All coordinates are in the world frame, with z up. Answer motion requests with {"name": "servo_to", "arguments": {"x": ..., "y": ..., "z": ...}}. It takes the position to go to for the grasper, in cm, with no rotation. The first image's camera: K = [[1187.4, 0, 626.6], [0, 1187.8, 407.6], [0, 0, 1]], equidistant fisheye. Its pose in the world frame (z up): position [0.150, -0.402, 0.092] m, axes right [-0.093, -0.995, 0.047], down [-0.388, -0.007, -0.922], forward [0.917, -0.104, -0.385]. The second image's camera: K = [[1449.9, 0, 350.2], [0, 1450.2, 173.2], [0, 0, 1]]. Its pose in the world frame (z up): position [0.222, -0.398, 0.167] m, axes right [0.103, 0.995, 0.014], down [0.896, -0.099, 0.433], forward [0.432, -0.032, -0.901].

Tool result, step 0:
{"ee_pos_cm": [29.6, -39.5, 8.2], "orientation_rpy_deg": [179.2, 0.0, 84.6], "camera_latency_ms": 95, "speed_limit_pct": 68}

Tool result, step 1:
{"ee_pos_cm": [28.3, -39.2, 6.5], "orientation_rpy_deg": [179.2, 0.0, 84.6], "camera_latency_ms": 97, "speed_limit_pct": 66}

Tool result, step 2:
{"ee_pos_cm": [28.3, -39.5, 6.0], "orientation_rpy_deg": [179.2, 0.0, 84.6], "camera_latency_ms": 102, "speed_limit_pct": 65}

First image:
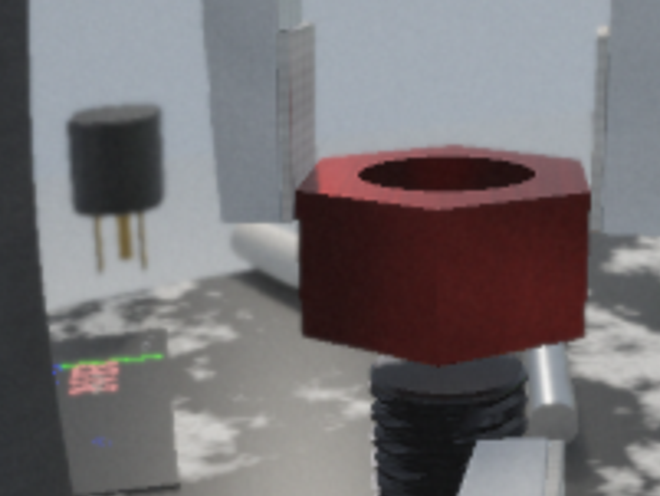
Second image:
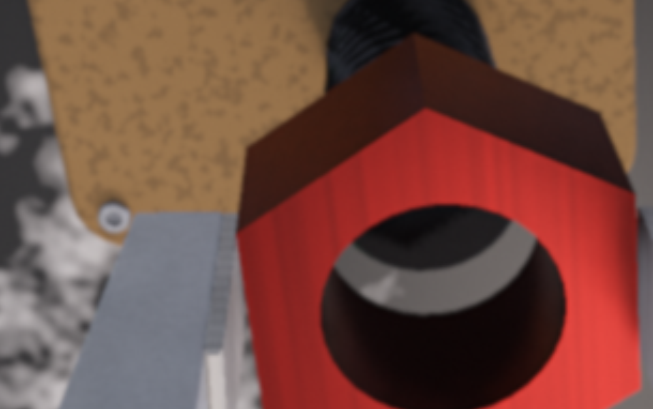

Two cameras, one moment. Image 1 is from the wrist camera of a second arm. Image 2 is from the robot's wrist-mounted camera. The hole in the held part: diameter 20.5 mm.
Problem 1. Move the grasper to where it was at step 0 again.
{"name": "servo_to", "arguments": {"x": 29.6, "y": -39.5, "z": 8.2}}
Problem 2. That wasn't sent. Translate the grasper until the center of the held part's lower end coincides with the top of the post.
{"name": "servo_to", "arguments": {"x": 28.3, "y": -39.5, "z": 5.3}}
